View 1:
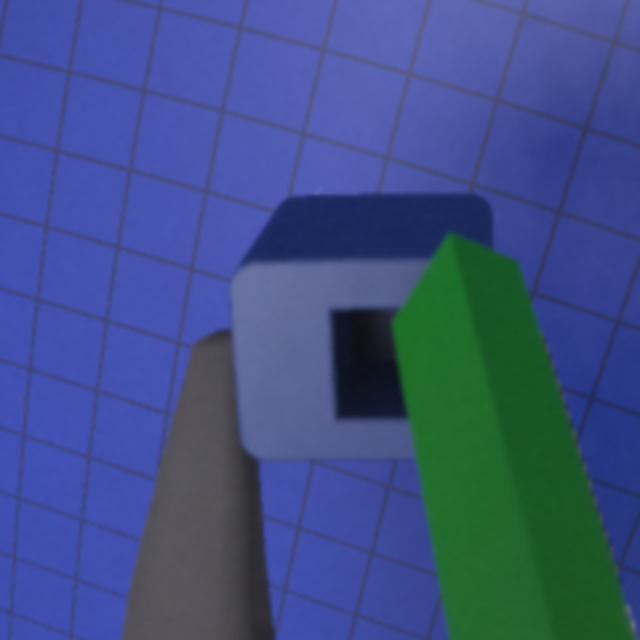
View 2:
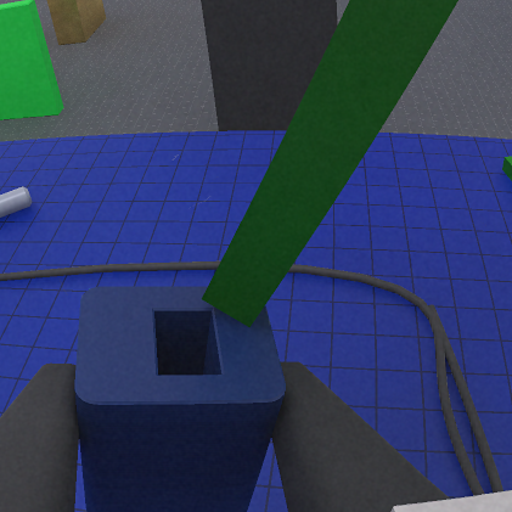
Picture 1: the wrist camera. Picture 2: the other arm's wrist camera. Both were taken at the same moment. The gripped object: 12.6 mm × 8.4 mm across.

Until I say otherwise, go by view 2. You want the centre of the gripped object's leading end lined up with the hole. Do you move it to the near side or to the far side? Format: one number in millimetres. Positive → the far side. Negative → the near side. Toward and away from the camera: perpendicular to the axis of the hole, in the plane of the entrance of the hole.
-11
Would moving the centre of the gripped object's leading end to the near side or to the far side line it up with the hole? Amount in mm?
11 mm to the near side
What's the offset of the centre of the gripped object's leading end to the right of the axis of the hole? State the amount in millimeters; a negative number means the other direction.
7
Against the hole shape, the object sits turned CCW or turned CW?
CW
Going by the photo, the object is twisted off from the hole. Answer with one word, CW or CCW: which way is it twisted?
CW
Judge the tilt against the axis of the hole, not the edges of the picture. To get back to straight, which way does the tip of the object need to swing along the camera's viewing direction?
Toward the camera
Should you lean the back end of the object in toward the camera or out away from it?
away
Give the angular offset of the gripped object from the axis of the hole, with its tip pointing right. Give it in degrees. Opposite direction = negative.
-12
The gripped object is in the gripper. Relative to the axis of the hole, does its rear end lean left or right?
Right
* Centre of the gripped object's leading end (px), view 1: (454, 290)
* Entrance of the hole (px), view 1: (372, 365)
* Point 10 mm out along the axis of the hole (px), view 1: (364, 398)
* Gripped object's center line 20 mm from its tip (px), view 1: (482, 404)
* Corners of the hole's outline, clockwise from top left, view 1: (331, 310), (411, 309), (413, 419), (336, 420)
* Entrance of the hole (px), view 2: (186, 339)
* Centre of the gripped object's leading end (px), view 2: (241, 285)
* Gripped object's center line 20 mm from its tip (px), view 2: (289, 203)
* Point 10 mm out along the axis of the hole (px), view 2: (192, 286)
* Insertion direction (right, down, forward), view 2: [-0.01, 0.75, 0.66]
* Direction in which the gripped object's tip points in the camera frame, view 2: [-0.18, 0.51, 0.84]
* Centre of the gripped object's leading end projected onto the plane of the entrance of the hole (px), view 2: (239, 296)
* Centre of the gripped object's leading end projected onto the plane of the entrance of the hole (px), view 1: (454, 284)
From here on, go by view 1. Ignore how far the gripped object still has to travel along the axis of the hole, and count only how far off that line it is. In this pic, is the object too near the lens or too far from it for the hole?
Too near
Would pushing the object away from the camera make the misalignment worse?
No
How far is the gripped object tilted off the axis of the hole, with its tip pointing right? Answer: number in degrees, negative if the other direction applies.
-12
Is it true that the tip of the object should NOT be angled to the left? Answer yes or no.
yes
